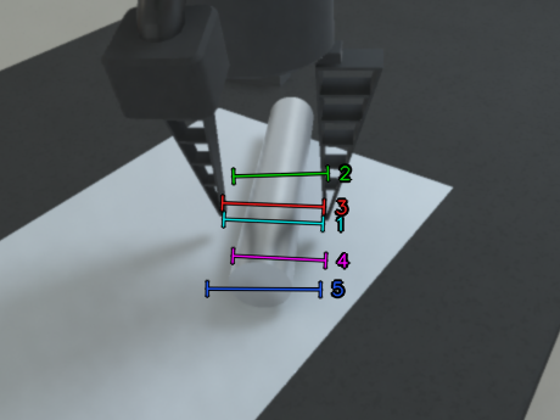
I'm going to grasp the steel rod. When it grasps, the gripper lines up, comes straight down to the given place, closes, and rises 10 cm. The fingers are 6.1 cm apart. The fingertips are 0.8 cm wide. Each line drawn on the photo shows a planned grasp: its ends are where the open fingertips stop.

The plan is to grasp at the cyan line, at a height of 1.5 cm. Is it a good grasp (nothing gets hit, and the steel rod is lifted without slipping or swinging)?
No.
